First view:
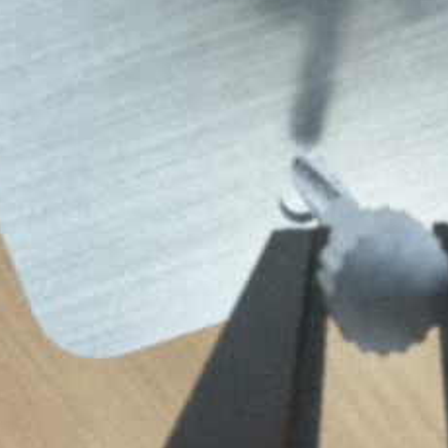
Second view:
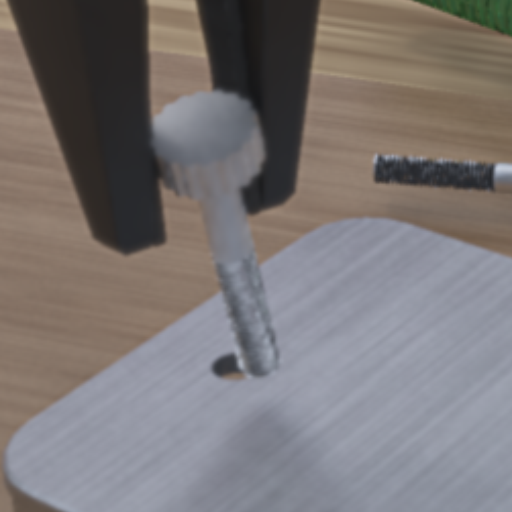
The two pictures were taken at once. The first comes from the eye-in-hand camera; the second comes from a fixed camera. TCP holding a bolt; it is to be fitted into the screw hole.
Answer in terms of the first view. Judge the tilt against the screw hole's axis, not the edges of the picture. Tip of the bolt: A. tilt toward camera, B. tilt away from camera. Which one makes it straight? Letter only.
A
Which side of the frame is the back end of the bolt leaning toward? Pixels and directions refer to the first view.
Right
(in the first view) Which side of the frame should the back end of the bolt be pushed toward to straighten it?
Left
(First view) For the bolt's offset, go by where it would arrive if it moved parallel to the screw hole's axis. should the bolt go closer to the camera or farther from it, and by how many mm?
farther from the camera, 5.8 mm
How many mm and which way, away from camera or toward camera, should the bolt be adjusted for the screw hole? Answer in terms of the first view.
5.8 mm away from the camera.
